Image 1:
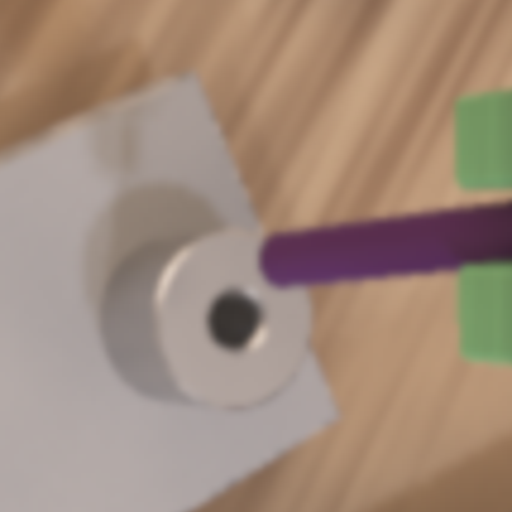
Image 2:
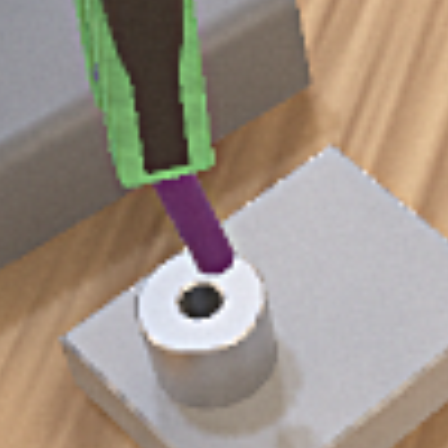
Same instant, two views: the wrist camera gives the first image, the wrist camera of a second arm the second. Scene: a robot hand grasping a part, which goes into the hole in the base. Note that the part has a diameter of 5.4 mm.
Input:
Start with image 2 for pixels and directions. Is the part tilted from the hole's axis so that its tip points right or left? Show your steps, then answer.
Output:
Tip at [215, 259]
10 mm back along its center line: [194, 219]
If it were straight, that would be at [203, 213]
The difference has a component of 10.5 px left
At about 7.75 px/mm, that's 10.5 / 7.75 = 1.4 mm
Its rear end leans asin(1.4 / 10) = 8° that way, so its tip points right
Answer: Right
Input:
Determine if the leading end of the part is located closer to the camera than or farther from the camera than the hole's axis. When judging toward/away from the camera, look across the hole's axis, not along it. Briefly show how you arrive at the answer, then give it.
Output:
Image 2: tip at [215, 259], hole at [200, 299]
Image 1: tip at [280, 260], hole at [237, 319]
Let g be the gap along the axis, d the offset away from image 2's camera, and s the offset to the right in image 2
s ≈ 3.3 mm
In image 2 it looks 4.8 mm out along the axis: 0.61 g + 0.79 d - 0.01 s = 4.8
In image 1 it looks -5.6 mm across the axis (down is positive): 1.0 d + 0.01 s = -5.6
Solving: g = 15.2 mm, d = -5.6 mm
Answer: Closer
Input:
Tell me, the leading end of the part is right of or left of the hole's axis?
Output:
Right
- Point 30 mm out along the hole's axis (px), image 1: [393, 322]
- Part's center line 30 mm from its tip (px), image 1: [500, 233]
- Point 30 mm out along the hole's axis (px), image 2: [164, 164]
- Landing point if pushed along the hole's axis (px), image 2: [231, 324]
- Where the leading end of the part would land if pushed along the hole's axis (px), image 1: [209, 263]
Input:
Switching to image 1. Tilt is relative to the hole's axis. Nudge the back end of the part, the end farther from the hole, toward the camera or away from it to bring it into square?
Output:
Toward the camera
